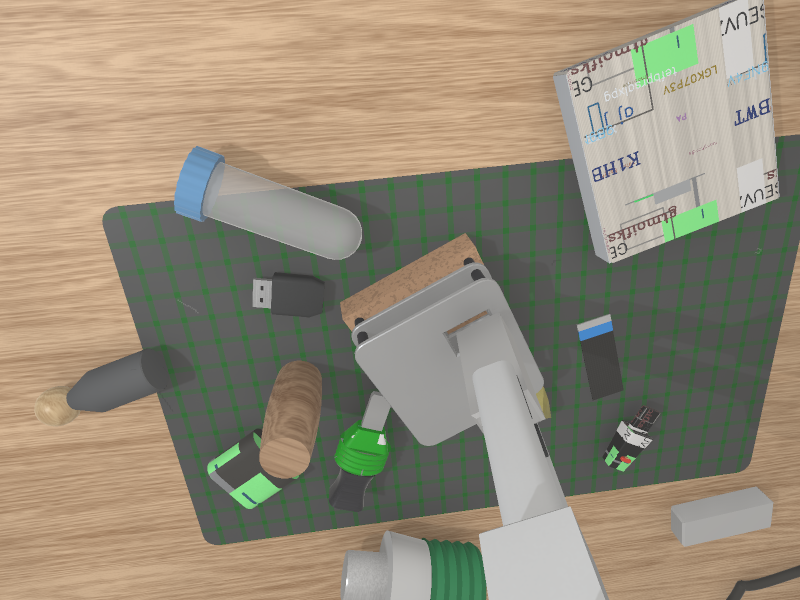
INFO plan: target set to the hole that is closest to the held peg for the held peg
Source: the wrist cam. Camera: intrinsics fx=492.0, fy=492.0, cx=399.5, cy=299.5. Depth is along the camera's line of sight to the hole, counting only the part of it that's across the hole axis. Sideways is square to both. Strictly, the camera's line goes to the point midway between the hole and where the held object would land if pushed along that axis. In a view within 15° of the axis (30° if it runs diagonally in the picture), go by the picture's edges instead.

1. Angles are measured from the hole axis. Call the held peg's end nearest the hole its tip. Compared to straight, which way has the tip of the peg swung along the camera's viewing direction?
Away from the camera
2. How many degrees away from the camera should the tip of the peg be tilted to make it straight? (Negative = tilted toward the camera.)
-10.8°
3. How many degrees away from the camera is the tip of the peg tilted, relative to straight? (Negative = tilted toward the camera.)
10.8°
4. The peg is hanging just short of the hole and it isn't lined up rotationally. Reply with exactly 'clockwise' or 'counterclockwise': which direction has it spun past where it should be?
counterclockwise
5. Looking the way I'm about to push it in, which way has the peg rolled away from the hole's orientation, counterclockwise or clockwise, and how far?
Counterclockwise, 3.2°.
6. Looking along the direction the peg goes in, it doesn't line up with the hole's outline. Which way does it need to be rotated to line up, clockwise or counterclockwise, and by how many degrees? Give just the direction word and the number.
clockwise 3.2
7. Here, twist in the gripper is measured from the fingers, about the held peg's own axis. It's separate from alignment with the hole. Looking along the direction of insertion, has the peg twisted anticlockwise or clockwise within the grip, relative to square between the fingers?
anticlockwise
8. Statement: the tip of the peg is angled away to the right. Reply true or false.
true
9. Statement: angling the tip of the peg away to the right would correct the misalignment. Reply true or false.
false
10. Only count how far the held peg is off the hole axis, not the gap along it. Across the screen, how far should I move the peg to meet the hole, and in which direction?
4.4 mm to the left
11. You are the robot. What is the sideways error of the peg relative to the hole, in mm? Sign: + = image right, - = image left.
+4.4 mm
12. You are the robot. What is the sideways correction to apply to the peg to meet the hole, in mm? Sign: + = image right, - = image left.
-4.4 mm
